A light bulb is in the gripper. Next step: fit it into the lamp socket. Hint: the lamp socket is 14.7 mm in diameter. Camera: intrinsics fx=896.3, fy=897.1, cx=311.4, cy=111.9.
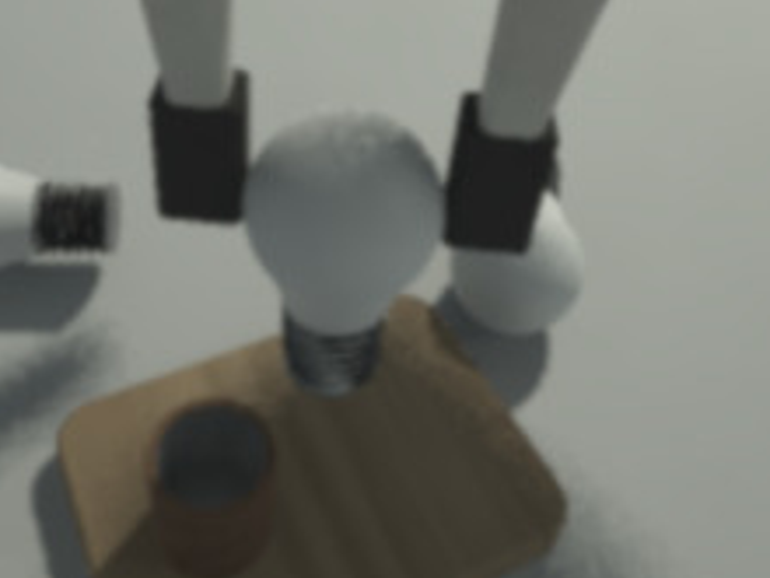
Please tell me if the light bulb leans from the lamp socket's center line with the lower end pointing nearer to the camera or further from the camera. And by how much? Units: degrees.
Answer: 0°

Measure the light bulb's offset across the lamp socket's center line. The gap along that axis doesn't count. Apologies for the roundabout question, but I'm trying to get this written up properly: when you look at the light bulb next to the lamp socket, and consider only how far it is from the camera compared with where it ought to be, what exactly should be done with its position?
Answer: Move it closer to the camera

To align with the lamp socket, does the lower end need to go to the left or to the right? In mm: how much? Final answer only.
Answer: 16 mm left

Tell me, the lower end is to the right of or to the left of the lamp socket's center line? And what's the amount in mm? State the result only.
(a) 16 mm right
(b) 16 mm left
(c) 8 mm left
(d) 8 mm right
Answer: a

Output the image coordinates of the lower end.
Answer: (329, 356)

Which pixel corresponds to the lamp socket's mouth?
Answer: (211, 454)

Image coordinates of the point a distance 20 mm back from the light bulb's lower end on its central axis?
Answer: (338, 259)

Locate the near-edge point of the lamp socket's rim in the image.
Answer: (206, 508)

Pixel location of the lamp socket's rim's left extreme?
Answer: (155, 453)

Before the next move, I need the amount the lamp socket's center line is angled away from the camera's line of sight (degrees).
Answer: 30

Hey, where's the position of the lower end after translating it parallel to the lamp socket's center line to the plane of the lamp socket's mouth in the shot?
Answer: (327, 379)

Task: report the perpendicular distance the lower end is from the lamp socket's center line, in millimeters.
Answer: 20
